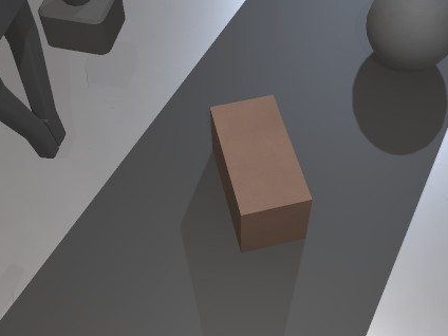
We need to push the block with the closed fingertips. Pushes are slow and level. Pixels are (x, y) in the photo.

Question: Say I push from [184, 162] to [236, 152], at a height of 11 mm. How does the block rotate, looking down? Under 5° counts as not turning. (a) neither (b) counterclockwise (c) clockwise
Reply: c
